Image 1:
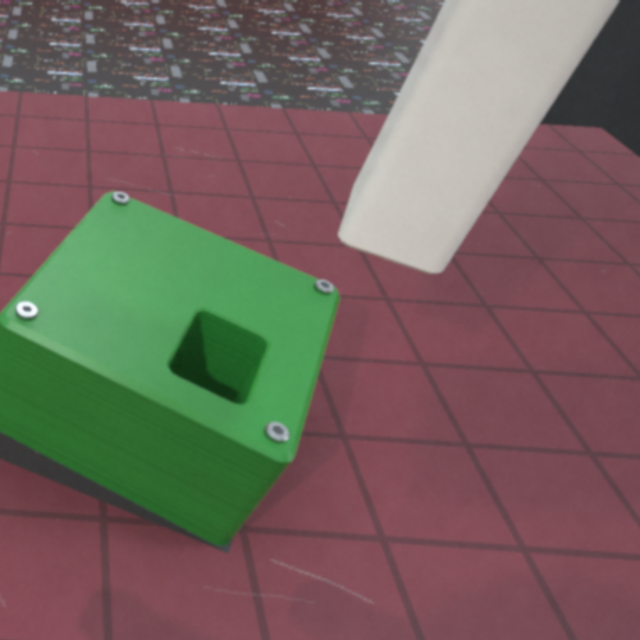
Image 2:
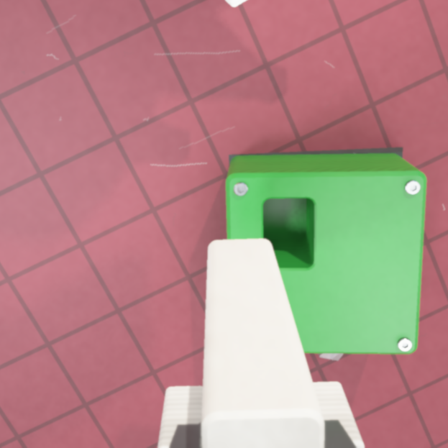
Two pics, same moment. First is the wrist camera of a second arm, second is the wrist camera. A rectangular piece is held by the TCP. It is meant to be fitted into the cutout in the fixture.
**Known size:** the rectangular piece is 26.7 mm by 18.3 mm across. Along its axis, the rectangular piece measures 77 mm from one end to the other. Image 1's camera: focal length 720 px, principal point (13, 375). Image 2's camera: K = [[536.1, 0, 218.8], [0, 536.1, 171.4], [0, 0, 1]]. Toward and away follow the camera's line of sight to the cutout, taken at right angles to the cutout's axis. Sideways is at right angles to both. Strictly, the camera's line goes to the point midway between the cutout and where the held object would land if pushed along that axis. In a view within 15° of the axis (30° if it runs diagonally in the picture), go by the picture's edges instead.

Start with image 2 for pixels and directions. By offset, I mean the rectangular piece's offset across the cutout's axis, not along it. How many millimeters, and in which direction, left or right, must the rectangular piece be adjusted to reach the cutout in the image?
17 mm, right
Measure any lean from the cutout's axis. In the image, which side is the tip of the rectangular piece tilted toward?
Left
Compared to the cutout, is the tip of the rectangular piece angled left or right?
Left.
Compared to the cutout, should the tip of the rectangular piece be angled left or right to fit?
Right.
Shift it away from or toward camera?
Away
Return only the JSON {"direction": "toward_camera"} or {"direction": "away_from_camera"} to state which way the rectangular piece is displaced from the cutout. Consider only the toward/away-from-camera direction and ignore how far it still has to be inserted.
{"direction": "toward_camera"}
